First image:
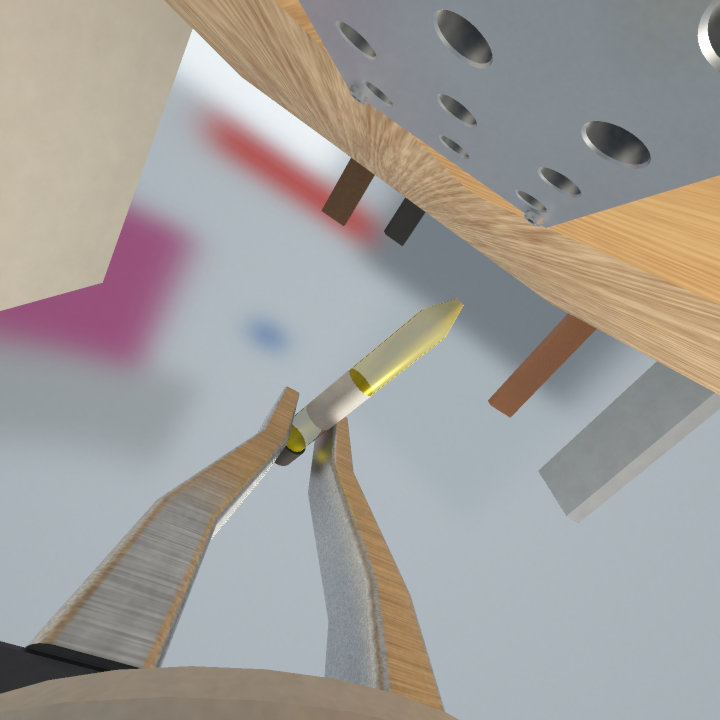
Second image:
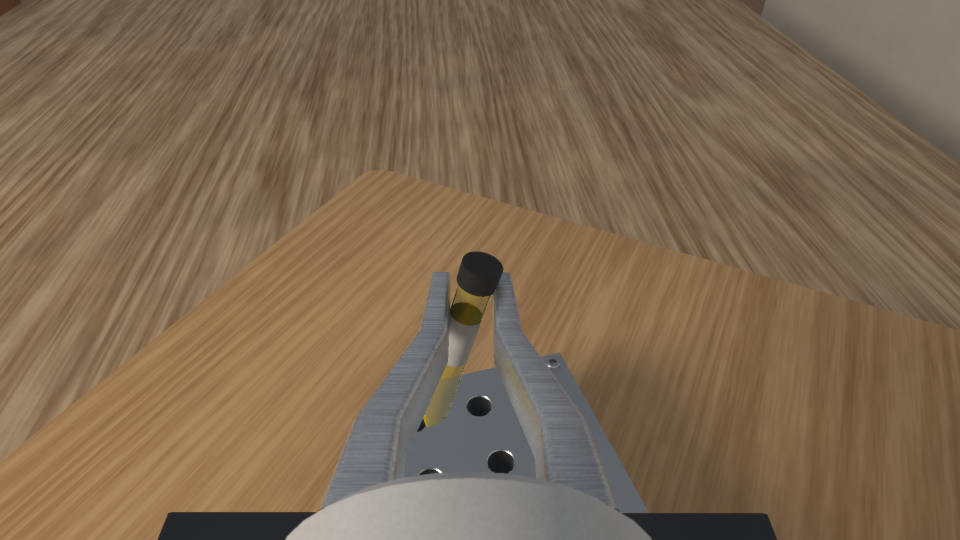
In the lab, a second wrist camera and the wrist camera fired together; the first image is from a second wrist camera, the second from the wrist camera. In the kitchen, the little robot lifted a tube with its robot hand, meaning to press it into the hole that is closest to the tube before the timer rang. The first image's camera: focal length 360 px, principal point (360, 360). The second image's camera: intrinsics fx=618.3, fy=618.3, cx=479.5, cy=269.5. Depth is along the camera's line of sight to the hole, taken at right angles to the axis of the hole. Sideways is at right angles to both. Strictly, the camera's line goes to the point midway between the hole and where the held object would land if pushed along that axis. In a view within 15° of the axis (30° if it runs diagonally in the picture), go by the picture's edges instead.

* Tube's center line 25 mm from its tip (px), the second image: (447, 370)
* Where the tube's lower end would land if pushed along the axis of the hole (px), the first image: (555, 180)

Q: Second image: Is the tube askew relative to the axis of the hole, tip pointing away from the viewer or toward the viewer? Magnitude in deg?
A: 0°

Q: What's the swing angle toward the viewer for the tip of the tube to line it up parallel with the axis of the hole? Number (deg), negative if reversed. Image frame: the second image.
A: 0
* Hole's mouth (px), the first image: (558, 182)
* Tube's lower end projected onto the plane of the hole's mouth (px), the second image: (432, 479)
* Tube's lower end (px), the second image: (429, 424)
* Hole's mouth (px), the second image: (430, 480)
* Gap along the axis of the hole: 30.2 mm
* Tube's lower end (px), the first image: (460, 301)

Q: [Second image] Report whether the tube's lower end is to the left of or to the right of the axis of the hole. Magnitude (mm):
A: Right, 0.8 mm

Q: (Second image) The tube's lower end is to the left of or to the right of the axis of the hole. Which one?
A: Right

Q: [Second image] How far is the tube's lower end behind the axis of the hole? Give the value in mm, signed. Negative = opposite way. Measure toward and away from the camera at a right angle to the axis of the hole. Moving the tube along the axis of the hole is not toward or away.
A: 0.4

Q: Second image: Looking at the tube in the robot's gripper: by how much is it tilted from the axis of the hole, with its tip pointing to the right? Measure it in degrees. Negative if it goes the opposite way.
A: -14

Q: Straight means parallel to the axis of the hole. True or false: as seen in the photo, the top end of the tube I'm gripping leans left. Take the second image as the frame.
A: False
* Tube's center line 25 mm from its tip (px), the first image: (380, 366)
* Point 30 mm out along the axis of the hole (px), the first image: (464, 303)
